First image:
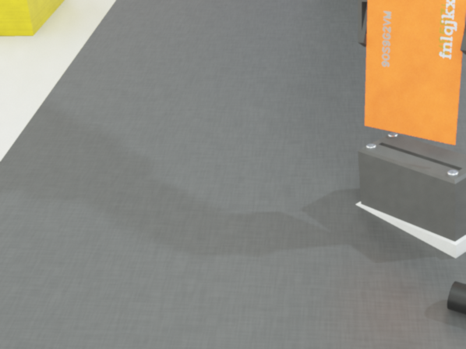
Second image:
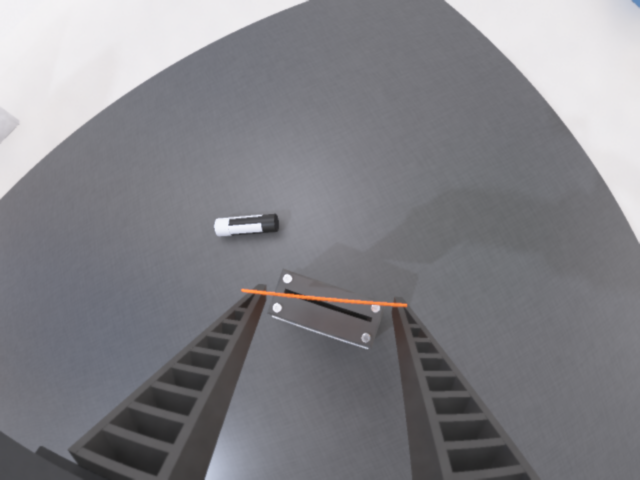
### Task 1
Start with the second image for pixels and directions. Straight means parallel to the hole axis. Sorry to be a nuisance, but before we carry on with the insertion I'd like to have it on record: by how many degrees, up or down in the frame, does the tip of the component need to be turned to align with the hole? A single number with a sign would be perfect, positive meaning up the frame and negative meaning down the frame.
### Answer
-3.1°
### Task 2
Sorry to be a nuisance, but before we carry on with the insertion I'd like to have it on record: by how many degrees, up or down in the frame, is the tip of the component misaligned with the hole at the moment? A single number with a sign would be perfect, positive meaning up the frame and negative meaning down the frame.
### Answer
+3.1°
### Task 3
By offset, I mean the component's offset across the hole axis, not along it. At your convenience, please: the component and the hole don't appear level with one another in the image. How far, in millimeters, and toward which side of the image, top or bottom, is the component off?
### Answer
Toward the top, 2 mm
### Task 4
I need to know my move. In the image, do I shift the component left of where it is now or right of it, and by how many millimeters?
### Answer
Left of it, 5 mm
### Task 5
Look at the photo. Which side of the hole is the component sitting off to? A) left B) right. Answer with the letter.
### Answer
B
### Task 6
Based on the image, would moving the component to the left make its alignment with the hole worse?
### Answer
No
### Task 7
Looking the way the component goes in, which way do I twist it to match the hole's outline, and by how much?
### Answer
Clockwise, 13.2°
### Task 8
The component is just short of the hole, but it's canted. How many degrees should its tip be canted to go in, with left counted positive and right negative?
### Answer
+3.2°
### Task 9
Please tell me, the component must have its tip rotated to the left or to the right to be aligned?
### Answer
To the left.
